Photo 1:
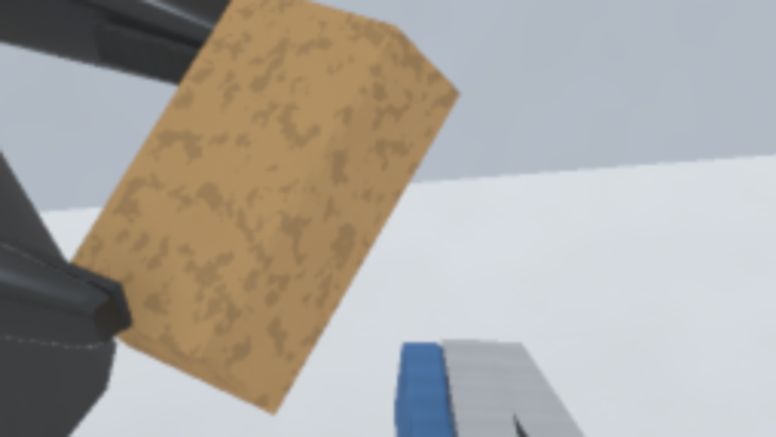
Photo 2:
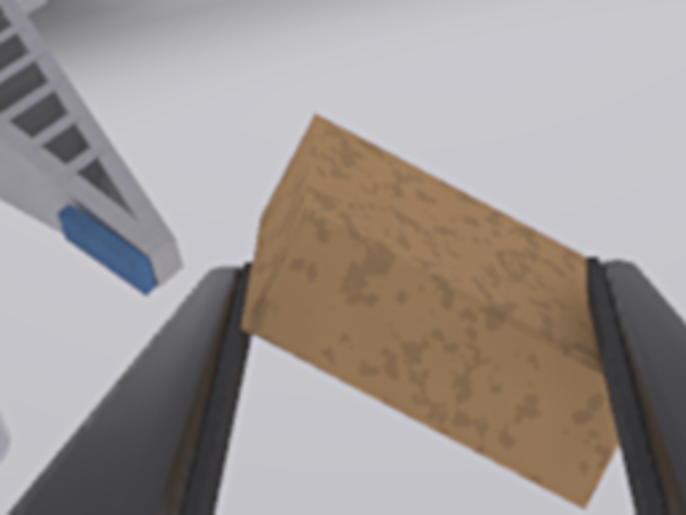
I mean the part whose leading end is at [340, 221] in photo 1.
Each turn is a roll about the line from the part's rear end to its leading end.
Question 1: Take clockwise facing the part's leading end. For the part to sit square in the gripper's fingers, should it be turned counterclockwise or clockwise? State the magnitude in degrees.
clockwise, 30°
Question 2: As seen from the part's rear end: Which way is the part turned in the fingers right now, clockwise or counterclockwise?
clockwise
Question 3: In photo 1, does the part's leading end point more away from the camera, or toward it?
toward
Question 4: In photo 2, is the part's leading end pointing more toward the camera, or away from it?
away
